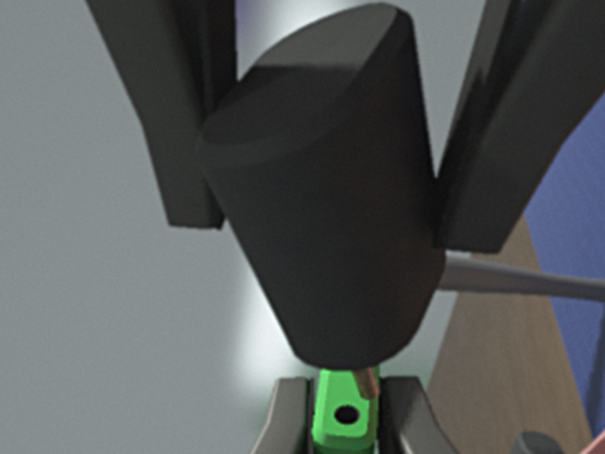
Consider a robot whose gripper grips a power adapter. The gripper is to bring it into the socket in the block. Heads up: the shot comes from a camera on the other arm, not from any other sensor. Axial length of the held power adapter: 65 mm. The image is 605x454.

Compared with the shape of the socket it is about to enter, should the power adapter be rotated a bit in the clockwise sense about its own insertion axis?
No
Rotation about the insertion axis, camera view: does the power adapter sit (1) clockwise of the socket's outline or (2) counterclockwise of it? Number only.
1
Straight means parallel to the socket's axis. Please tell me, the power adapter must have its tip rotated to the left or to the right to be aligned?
To the left.
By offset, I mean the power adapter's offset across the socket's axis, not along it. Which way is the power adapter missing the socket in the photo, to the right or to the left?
It's missing it to the right.
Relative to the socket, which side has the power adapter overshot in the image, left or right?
Right
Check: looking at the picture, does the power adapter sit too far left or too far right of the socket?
Too far right
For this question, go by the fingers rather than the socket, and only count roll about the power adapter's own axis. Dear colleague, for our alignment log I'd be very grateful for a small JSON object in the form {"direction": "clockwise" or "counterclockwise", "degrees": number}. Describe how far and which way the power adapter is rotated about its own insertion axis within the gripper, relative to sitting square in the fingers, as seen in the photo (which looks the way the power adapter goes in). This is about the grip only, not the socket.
{"direction": "clockwise", "degrees": 16.9}
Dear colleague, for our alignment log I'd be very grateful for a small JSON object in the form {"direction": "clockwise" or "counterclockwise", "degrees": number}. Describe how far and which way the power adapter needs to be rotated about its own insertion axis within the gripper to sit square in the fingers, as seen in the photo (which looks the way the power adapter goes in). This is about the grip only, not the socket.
{"direction": "counterclockwise", "degrees": 16.9}
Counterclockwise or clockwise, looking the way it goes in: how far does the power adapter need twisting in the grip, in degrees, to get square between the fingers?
counterclockwise, 16.9 degrees
